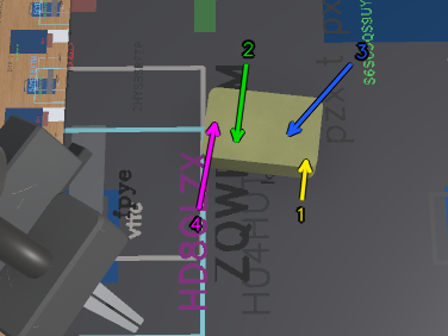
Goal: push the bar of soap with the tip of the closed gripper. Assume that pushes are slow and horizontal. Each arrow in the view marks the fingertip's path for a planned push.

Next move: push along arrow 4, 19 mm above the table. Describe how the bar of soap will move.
It slides, and turns clockwise by about 25° (seen from above).
